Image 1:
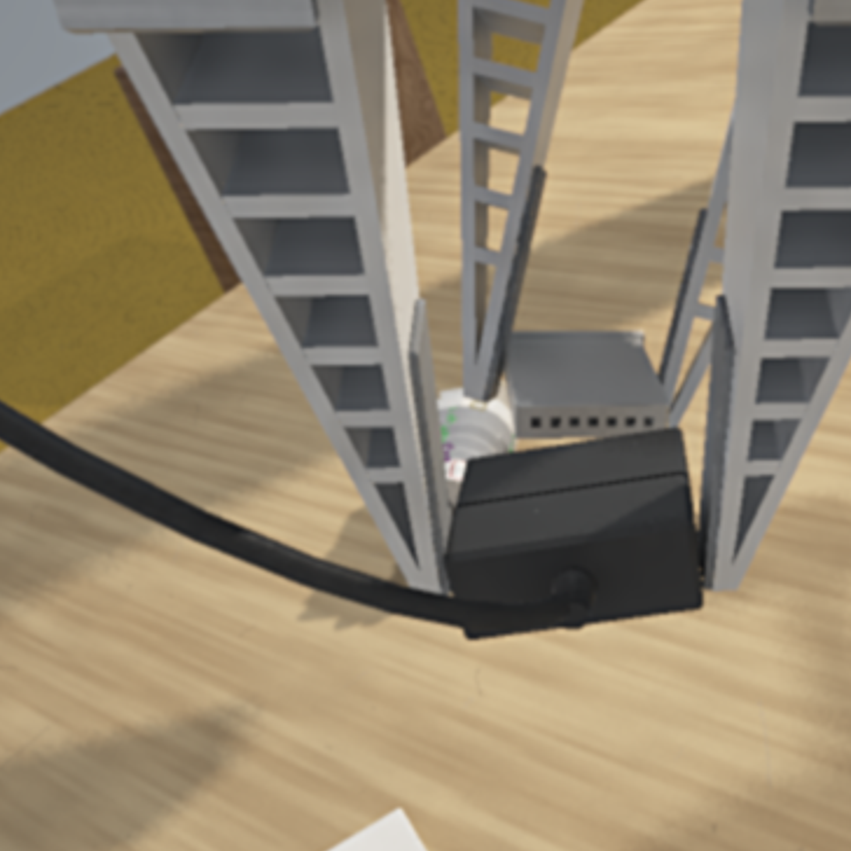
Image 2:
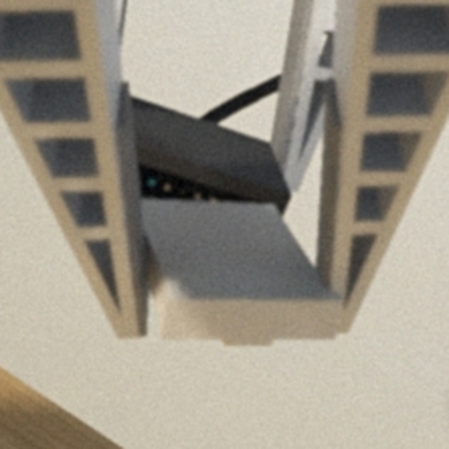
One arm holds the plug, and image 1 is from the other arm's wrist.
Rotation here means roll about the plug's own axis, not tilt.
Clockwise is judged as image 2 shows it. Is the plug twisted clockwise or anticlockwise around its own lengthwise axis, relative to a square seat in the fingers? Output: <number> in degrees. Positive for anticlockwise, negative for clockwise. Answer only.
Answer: -10
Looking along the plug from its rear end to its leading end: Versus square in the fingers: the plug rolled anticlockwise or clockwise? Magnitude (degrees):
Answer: clockwise, 10°
